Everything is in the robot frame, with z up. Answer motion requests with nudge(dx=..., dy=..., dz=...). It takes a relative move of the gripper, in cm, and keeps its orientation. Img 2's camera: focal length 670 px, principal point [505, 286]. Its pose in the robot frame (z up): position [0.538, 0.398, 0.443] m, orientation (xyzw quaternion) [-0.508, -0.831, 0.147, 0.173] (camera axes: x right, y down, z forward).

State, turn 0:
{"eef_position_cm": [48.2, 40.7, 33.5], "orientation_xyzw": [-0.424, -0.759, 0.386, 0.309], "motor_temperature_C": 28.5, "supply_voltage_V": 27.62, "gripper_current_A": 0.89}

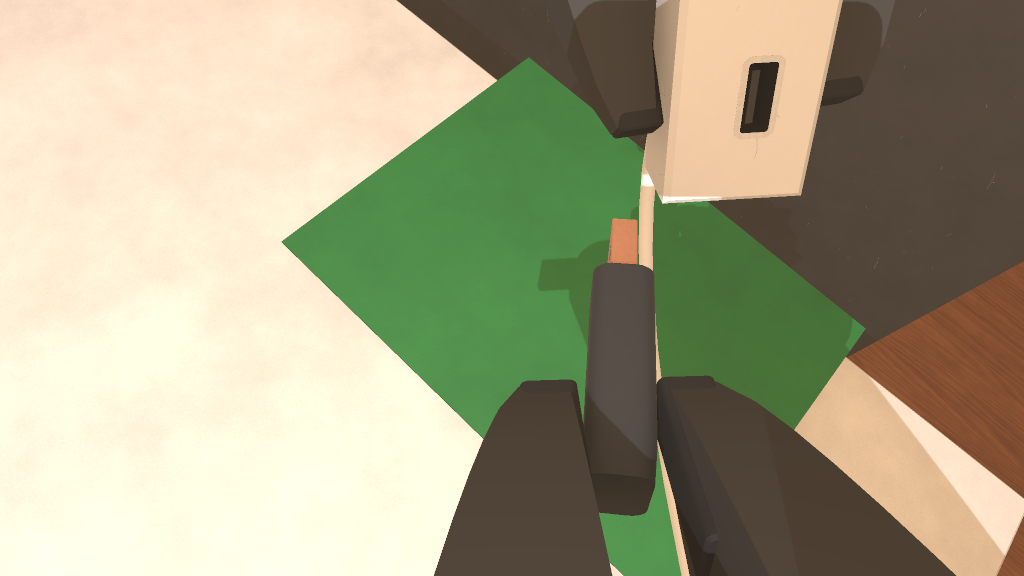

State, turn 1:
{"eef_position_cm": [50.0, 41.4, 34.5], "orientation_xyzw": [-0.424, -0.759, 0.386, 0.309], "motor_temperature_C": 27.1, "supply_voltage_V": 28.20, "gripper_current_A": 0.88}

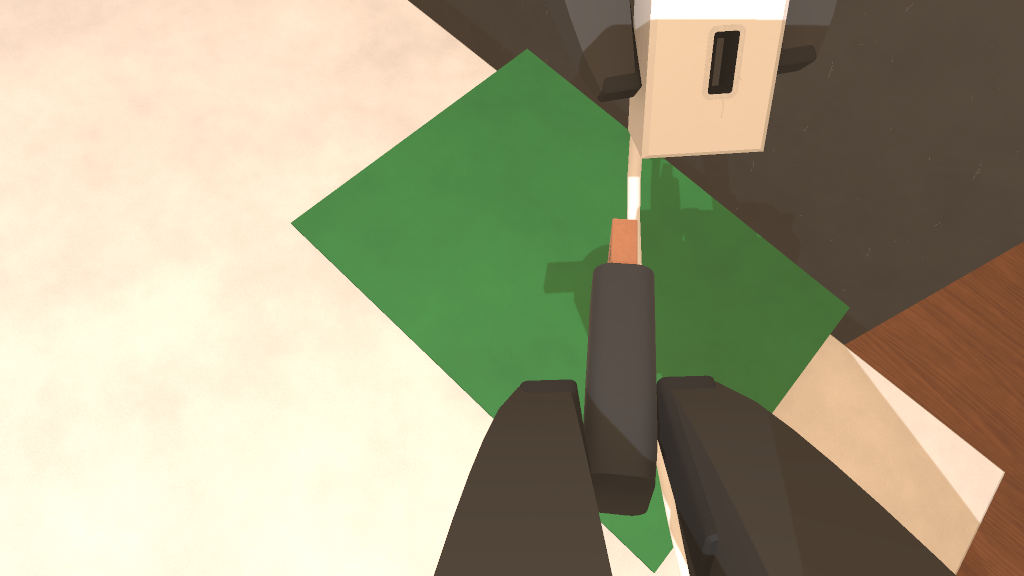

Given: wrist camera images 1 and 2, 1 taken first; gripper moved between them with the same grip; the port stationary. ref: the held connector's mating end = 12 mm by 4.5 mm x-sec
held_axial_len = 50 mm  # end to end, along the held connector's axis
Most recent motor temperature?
27.1 C

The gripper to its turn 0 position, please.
nudge(dx=-1.8, dy=-0.7, dz=-1.0)
